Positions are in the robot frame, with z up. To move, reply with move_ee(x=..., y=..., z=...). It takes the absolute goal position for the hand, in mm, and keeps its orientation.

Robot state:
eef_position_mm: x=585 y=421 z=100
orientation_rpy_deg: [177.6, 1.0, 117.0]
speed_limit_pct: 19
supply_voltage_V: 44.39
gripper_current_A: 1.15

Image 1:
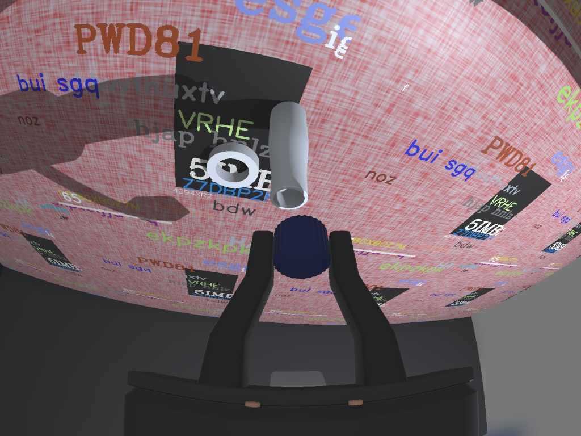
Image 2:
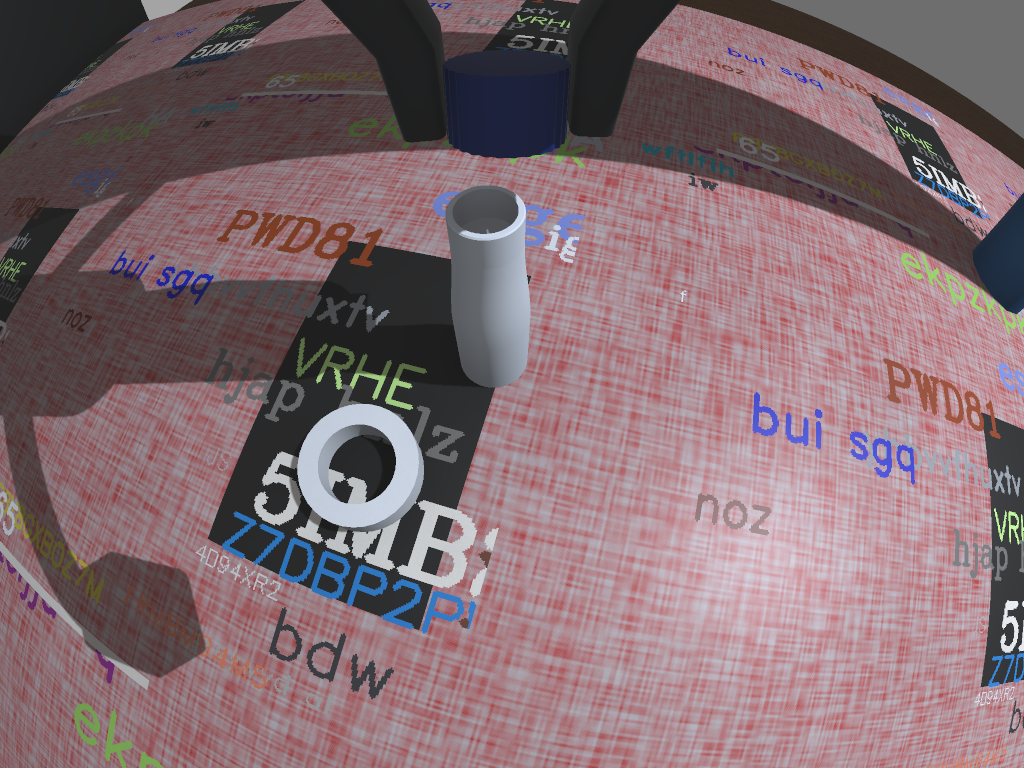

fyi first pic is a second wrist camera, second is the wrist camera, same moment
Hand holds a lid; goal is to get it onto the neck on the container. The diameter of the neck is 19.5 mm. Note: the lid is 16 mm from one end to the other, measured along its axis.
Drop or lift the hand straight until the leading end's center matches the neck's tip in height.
move_ee(x=585, y=421, z=78)
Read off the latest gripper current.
1.15 A
